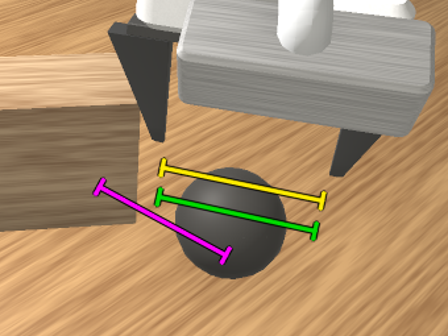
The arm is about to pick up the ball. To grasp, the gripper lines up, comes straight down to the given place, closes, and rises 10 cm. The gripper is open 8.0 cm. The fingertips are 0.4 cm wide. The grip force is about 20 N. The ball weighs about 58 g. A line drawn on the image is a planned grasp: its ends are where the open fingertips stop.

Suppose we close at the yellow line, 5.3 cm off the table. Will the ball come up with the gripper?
No.
